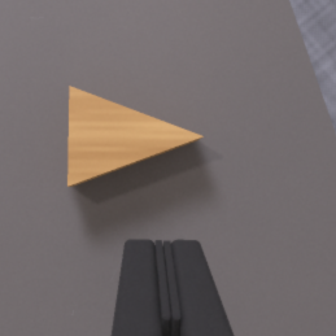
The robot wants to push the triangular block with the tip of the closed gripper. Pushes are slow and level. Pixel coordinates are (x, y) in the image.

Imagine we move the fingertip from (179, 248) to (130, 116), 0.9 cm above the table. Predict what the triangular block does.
It slides, and turns counterclockwise by about 50° (seen from above).
